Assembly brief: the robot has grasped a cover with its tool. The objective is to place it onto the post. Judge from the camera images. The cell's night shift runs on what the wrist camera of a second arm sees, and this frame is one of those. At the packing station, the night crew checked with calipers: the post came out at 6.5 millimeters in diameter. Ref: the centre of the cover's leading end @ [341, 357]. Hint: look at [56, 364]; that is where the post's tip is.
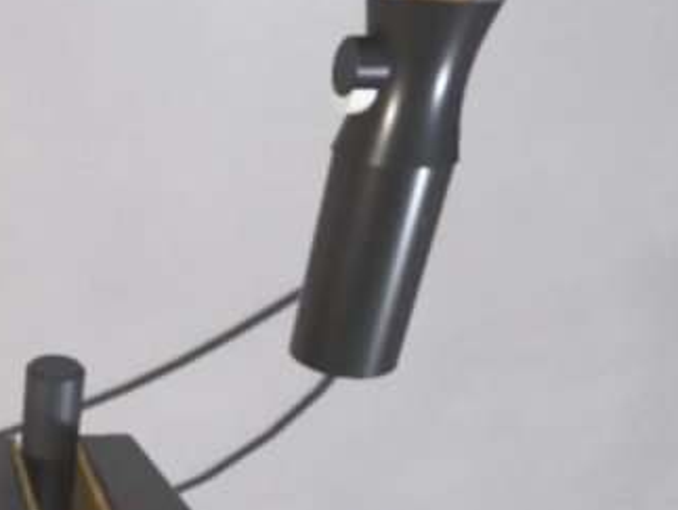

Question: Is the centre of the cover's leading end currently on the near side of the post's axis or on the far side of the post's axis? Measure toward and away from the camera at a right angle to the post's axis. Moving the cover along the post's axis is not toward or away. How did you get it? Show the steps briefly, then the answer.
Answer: Leading end at [341, 357], post at [56, 364]
Gap along the axis ≈ 0.2 mm
Pushed straight on, it lands at [340, 359]
Its miss has a component of 40.8 px to the far side
Scale that way ≈ 3.77 px/mm
Offset = 40.8 / 3.77 = 10.8 mm
Answer: far side
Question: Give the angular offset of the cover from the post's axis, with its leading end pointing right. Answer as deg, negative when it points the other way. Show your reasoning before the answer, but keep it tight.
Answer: Leading end at [341, 357]
30 mm back along its center line: [416, 63]
If it were straight, that would be at [415, 63]
The difference has a component of 0.5 px right
At about 11.57 px/mm, that's 0.5 / 11.57 = 0.0 mm
Its tail end leans asin(0.0 / 30) = 0° that way
Answer: 0
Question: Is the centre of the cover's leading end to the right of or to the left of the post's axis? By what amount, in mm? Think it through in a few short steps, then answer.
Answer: Leading end at [341, 357], post at [56, 364]
Gap along the axis ≈ 0.2 mm
Pushed straight on, it lands at [340, 359]
Its miss has a component of 280.0 px right
Scale that way ≈ 9.5 px/mm
Offset = 280.0 / 9.5 = 29.5 mm
Answer: right, 29.5 mm
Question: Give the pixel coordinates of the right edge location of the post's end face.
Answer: [81, 367]
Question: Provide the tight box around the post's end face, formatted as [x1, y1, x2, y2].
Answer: [31, 354, 81, 375]
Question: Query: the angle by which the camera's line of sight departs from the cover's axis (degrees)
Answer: 67°
